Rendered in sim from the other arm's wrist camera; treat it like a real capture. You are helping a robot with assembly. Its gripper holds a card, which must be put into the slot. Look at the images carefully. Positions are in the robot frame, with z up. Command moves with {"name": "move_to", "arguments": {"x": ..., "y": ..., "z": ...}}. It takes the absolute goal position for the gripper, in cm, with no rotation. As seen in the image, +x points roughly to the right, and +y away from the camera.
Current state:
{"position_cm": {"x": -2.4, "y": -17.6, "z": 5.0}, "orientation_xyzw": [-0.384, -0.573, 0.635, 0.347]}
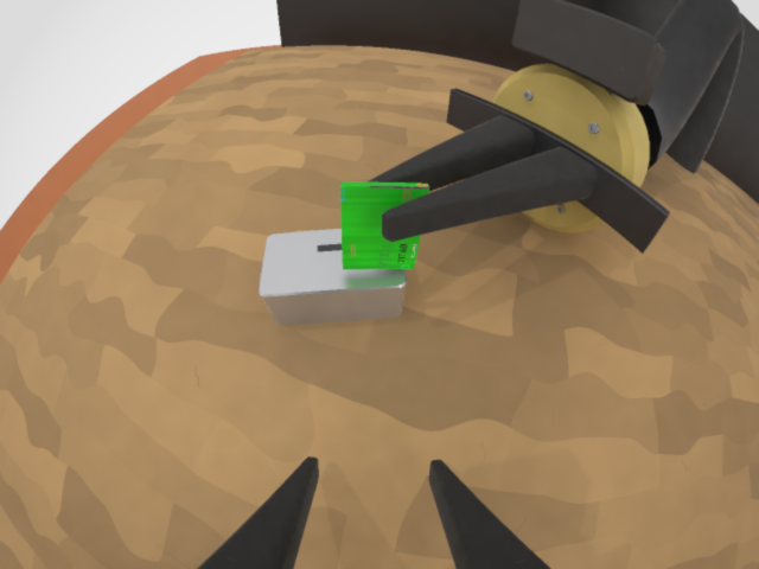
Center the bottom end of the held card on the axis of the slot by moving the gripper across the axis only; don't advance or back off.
{"name": "move_to", "arguments": {"x": -3.2, "y": -16.4, "z": 5.0}}
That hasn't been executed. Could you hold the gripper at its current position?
{"name": "move_to", "arguments": {"x": -2.4, "y": -17.6, "z": 5.0}}
